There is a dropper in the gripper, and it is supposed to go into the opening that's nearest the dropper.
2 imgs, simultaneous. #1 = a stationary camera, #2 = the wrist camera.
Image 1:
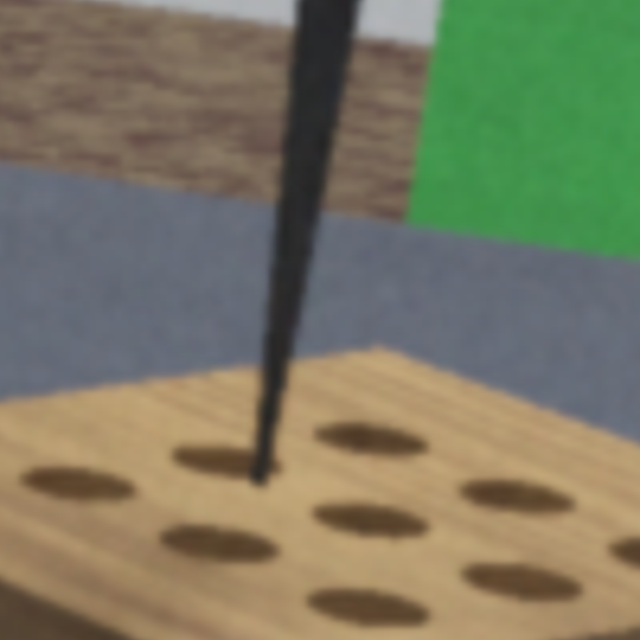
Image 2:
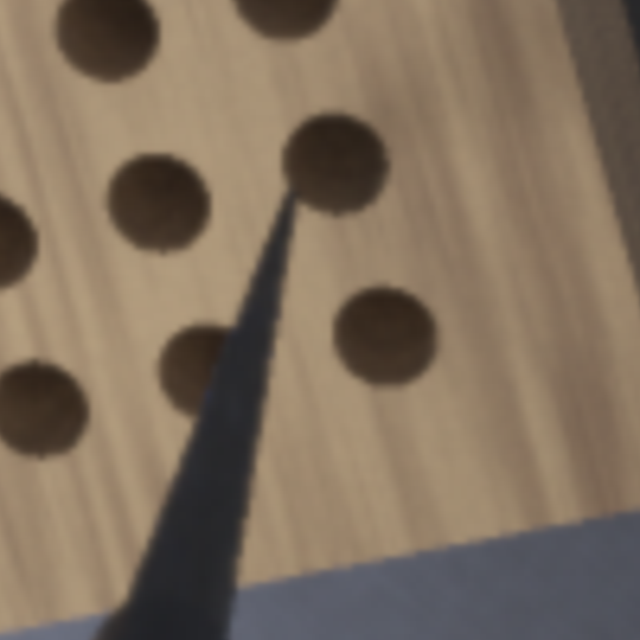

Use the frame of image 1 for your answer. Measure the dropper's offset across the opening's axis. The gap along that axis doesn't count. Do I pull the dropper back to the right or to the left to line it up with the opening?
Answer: left

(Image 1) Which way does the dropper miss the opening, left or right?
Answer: right

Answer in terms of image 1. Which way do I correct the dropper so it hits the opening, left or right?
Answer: left

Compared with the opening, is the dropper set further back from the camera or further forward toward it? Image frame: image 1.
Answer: Further back
